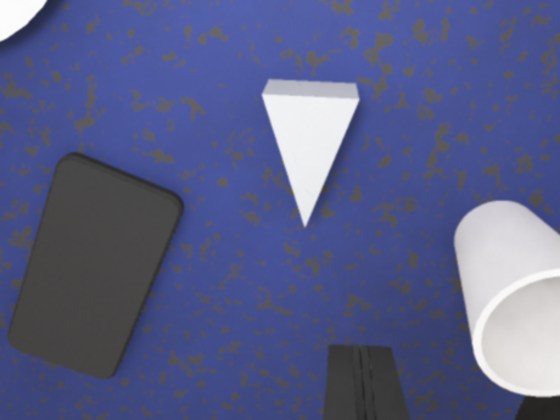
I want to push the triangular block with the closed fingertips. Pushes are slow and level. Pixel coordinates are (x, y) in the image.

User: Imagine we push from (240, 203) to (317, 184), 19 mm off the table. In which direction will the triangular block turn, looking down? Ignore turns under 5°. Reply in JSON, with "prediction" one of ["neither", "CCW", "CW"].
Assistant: {"prediction": "CCW"}
